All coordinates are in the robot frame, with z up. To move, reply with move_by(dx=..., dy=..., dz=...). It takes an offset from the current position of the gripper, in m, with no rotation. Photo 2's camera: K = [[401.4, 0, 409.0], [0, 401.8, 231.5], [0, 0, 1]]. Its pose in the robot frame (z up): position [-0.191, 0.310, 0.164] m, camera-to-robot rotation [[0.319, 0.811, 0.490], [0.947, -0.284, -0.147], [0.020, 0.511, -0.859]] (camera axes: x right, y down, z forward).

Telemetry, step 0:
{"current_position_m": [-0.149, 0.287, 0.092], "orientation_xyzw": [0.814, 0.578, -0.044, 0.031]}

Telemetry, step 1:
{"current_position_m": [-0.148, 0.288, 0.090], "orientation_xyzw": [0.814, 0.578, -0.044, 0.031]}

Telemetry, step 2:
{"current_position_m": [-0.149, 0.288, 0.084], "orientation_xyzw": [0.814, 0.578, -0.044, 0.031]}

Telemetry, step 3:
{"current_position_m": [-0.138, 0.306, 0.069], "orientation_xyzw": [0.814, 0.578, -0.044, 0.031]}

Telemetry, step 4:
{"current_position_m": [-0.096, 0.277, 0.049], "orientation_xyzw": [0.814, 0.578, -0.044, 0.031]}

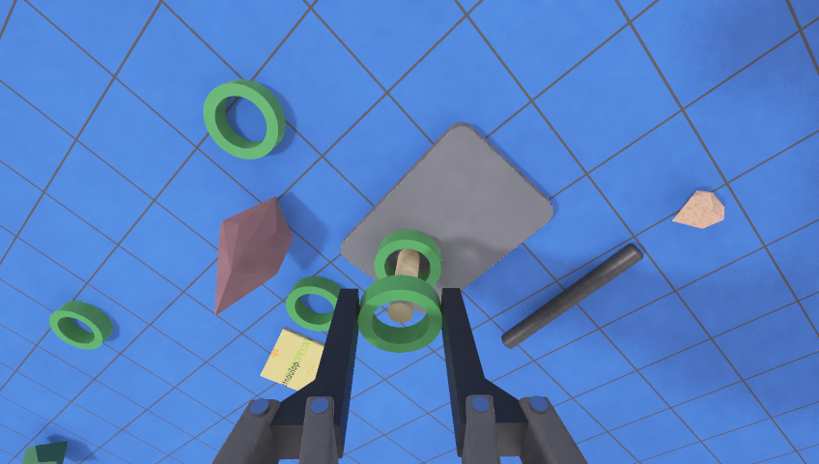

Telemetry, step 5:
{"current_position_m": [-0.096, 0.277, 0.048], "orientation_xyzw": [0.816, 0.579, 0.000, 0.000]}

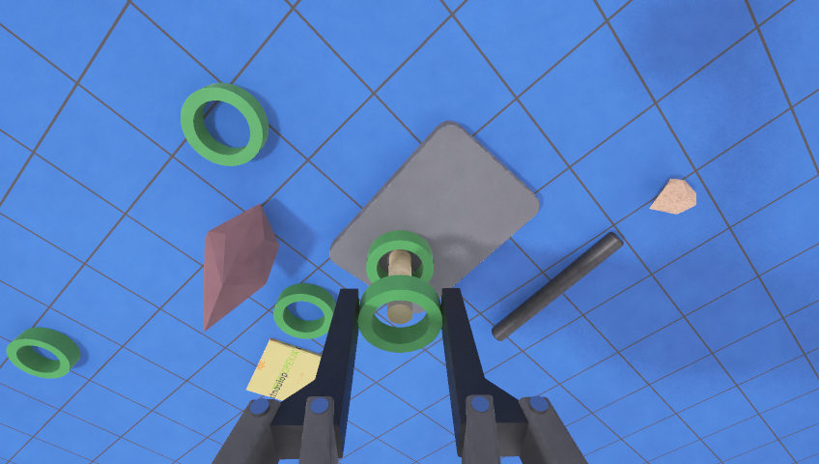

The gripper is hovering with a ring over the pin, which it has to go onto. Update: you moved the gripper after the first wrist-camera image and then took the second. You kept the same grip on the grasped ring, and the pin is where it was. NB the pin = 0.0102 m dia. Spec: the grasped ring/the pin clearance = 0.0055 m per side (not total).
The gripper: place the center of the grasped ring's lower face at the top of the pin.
move_by(dx=0.005, dy=-0.002, dz=-0.001)

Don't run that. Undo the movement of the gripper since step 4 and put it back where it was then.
move_by(dx=0.000, dy=0.000, dz=0.001)

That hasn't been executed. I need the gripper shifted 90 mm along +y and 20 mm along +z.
move_by(dx=0.000, dy=0.090, dz=0.020)
